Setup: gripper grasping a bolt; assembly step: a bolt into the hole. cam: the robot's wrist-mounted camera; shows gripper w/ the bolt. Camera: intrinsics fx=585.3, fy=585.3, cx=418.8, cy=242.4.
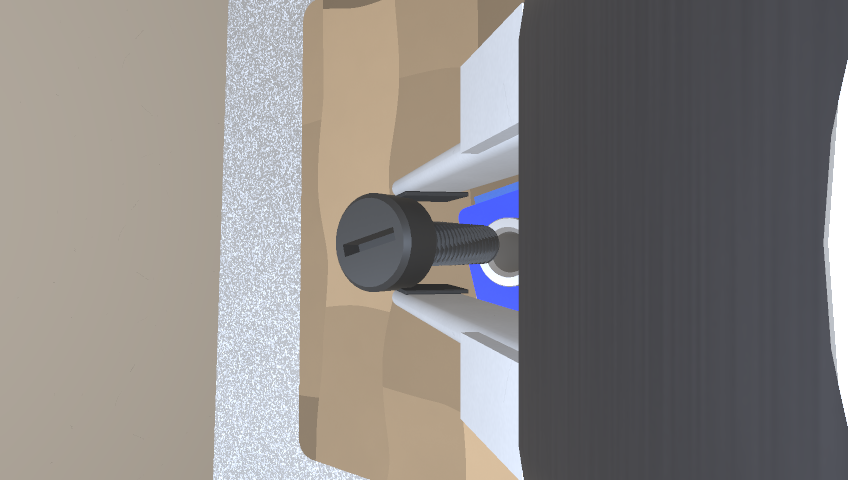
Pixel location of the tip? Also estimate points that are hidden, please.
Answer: (482, 244)
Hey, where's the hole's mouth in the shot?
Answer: (507, 252)
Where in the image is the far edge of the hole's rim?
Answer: (489, 252)
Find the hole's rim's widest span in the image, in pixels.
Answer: 41
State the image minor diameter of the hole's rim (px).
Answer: 37
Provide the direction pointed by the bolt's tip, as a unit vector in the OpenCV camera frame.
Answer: [0.59, 0.01, 0.81]
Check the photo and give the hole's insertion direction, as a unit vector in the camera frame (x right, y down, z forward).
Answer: [0.58, -0.02, 0.82]
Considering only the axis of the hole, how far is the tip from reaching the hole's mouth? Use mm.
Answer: 17.6 mm
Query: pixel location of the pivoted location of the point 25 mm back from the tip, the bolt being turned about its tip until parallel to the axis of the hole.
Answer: (449, 245)
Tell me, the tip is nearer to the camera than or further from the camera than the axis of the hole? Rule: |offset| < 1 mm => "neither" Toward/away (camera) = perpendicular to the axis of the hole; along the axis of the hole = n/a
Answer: further
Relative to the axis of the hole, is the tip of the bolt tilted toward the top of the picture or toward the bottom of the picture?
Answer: down
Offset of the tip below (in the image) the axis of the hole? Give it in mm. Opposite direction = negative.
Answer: -3.6
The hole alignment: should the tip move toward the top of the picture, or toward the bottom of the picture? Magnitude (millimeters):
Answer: 3.6 mm down
